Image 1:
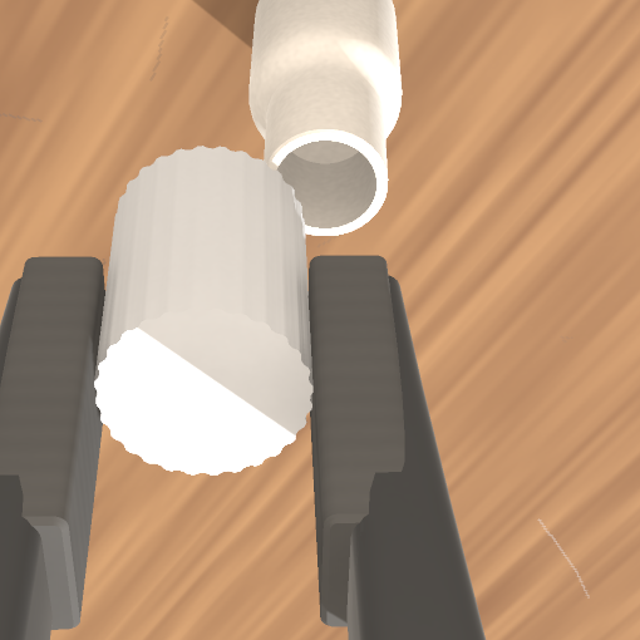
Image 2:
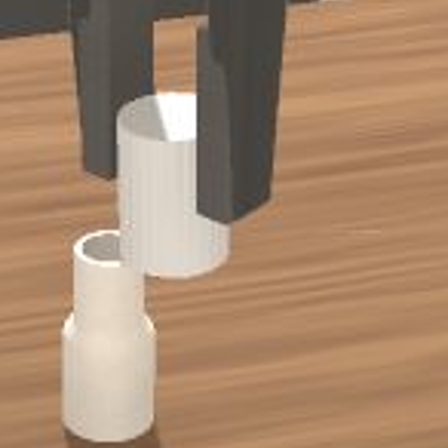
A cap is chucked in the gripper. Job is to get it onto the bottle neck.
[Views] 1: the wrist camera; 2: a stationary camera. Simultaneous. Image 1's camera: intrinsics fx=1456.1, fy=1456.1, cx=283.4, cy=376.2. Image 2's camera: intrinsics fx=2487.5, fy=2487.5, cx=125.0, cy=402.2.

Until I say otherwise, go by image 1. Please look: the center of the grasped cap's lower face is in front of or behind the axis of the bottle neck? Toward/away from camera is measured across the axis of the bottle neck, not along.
behind

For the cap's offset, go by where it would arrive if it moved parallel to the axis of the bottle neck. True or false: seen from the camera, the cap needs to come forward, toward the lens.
True
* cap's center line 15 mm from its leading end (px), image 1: [206, 314]

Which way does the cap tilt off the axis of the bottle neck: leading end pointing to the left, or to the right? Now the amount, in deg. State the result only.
2° left

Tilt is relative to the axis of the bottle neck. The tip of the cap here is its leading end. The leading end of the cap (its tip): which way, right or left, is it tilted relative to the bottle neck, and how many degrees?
Left, 2°
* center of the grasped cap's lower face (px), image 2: [174, 251]
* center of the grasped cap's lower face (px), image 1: [210, 228]
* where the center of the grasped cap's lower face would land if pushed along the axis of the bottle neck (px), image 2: [174, 261]
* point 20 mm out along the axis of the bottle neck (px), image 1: [325, 299]
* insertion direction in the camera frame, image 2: [-0.01, 0.83, 0.55]

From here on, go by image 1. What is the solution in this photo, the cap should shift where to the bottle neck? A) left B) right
B

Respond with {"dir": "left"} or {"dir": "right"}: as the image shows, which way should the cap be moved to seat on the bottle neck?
{"dir": "right"}
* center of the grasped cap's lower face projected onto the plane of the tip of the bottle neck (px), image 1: [211, 217]
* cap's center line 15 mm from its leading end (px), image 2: [173, 178]
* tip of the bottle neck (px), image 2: [109, 248]
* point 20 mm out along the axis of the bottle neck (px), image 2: [110, 151]
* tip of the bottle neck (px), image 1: [325, 185]

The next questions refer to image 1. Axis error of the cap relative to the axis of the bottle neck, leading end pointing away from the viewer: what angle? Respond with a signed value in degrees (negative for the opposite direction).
0
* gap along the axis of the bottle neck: 2.1 mm

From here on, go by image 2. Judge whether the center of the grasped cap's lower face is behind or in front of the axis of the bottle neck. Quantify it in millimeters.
4.6 mm in front

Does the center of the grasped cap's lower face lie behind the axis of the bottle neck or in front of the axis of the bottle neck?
in front
